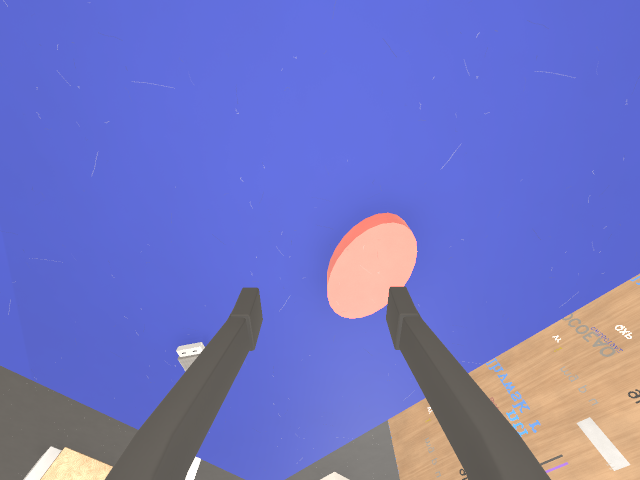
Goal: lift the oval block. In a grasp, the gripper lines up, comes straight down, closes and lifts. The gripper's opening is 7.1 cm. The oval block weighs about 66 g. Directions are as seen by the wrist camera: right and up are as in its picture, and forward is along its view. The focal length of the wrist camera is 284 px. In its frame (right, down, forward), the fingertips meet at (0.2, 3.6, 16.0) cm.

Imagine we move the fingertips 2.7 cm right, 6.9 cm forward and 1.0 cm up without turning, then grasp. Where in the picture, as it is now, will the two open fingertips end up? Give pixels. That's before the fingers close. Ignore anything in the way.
(312, 272) and (401, 272)

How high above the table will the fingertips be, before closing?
0.3 cm

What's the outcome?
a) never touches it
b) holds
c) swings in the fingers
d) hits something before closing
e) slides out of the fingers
d
